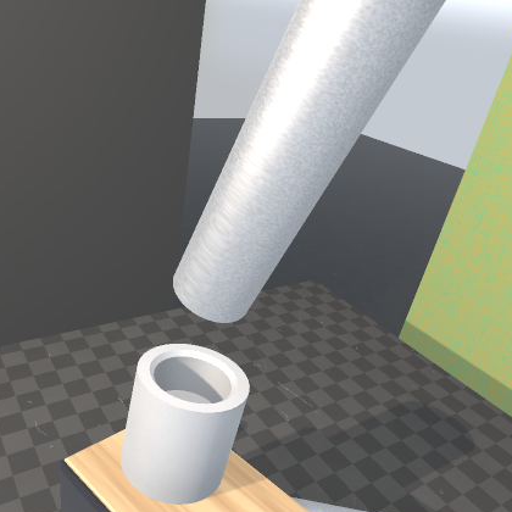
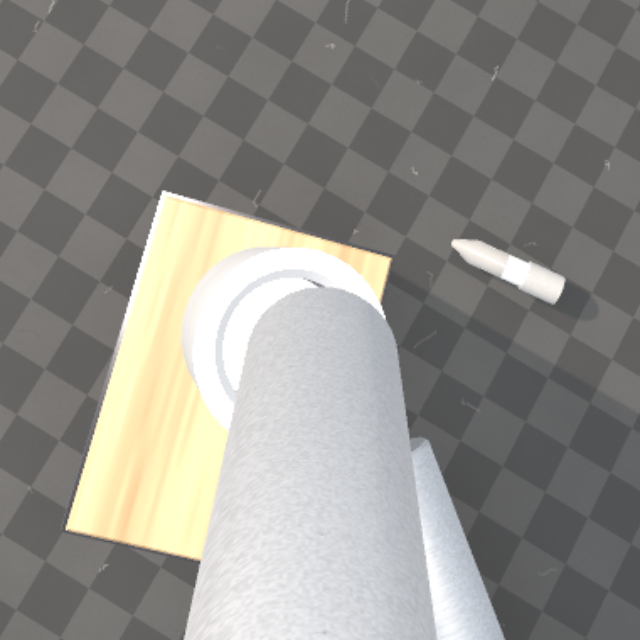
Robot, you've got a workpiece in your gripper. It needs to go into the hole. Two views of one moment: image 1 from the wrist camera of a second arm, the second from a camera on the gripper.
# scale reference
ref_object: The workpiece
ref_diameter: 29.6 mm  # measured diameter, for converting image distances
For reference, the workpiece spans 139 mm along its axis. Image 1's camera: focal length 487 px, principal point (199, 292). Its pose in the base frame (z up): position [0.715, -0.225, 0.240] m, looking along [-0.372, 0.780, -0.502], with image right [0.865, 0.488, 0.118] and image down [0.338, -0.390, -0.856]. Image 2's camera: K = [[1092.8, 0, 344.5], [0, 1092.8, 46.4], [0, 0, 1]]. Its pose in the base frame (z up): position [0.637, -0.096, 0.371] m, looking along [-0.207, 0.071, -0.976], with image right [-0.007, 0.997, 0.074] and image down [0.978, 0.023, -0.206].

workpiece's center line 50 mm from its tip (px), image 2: (316, 495)
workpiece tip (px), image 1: (211, 291)

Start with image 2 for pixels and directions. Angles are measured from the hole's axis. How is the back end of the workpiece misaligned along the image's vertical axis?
Tilted down

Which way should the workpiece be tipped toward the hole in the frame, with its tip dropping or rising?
dropping

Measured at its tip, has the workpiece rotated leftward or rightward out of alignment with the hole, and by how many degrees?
Rightward, 11°
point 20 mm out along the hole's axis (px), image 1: (204, 331)
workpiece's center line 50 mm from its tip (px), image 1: (273, 176)
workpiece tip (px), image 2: (321, 360)
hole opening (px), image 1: (194, 374)
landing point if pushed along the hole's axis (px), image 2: (292, 343)
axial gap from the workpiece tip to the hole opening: 3.63 cm
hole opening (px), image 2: (293, 348)

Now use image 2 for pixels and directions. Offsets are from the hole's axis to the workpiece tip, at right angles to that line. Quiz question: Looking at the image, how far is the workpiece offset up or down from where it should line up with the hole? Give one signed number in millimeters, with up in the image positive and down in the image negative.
+1.2 mm

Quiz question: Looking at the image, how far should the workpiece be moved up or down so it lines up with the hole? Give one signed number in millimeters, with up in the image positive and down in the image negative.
-1.2 mm
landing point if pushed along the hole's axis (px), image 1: (191, 373)

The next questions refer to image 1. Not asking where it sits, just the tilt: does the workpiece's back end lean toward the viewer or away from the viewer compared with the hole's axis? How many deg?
toward, 16°

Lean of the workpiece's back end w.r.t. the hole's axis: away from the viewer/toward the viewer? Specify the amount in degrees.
toward, 16°
